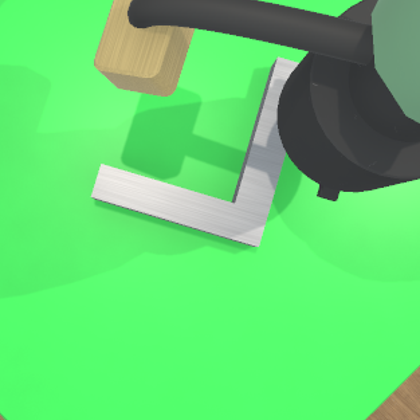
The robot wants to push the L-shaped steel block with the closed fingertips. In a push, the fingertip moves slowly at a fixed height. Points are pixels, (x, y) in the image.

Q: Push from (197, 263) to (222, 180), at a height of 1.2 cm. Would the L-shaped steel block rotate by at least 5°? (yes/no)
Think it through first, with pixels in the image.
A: In the image, it goes mostly up.
The center of mass is at (222, 173).
The push's line passes through the center of mass.
Pushing up, through the center of mass, slides it with almost no turn.
Answer: no
